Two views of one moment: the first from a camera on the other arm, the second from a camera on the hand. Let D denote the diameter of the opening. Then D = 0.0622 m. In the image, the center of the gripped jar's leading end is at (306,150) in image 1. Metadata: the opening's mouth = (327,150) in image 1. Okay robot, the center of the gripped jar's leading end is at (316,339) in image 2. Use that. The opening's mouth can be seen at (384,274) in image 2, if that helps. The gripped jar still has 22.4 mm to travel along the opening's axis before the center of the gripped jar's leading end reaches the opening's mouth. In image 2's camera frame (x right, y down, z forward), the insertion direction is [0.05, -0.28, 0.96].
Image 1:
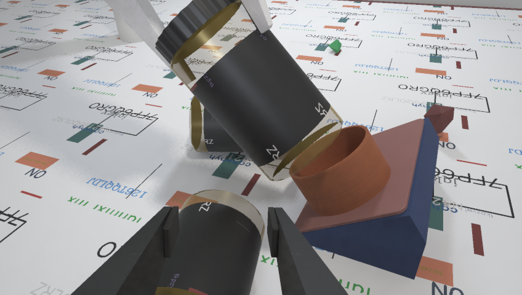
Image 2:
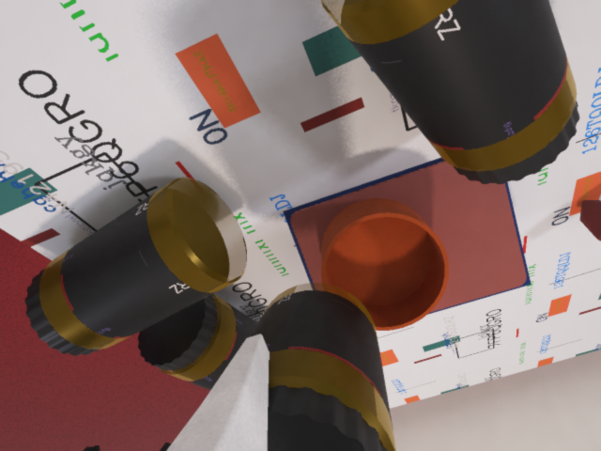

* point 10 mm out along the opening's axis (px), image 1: (320,139)
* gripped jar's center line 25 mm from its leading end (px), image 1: (280,120)
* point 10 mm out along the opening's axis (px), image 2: (387,282)
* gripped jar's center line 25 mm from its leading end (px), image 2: (312,363)
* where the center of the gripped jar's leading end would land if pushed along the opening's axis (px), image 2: (317,316)
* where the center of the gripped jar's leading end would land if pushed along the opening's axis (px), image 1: (324,178)

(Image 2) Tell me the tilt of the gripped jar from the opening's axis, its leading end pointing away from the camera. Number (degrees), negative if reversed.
8

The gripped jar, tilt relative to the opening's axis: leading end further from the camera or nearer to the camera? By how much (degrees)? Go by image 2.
8° further

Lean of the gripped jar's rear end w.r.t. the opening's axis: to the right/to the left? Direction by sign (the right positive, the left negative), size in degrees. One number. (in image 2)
-3

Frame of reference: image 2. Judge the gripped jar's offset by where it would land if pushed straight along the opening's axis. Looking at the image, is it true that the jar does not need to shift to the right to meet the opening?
No

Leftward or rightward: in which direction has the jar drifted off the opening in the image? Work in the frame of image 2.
Leftward

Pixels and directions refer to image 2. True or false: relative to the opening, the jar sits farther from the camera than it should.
True

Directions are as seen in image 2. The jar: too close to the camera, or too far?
Too far

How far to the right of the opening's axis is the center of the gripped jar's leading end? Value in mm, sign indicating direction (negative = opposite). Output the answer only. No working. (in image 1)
-12.0
